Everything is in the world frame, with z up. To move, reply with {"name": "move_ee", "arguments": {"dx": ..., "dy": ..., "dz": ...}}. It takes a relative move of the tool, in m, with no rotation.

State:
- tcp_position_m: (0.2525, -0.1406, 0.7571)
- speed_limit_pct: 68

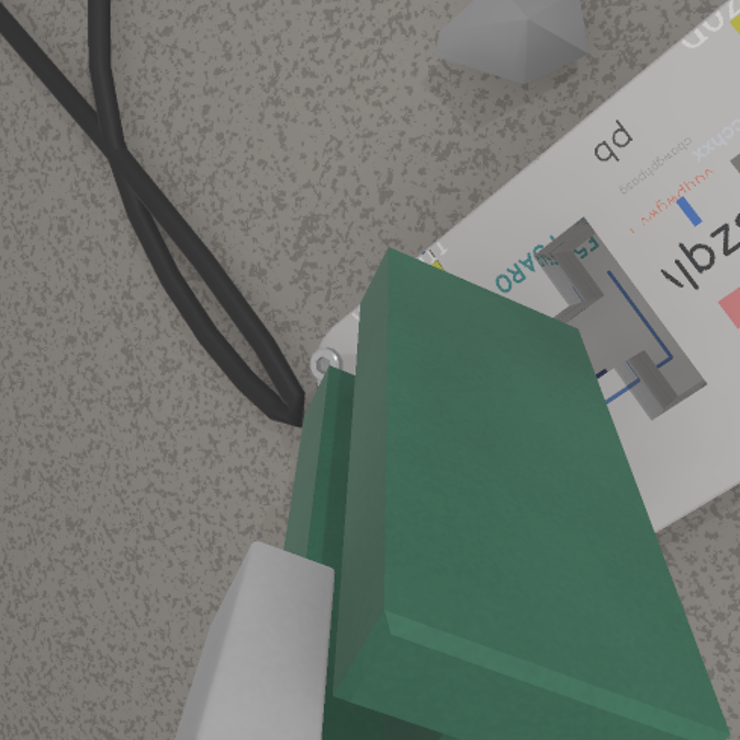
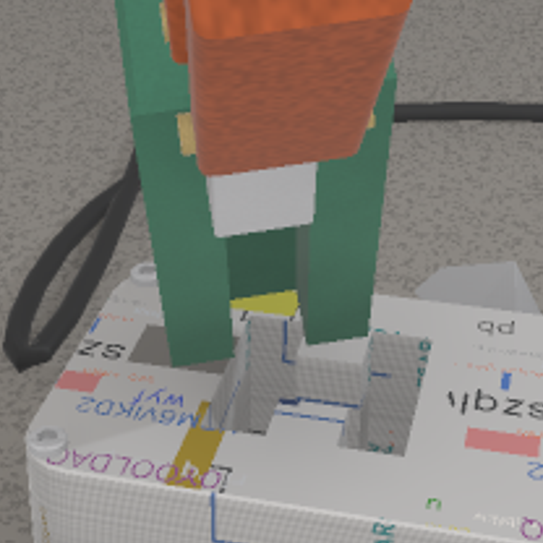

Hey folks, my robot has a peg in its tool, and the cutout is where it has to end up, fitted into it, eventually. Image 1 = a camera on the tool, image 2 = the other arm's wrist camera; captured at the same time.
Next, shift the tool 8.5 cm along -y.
{"name": "move_ee", "arguments": {"dx": 0.0000, "dy": -0.0850, "dz": 0.0000}}
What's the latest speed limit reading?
68%
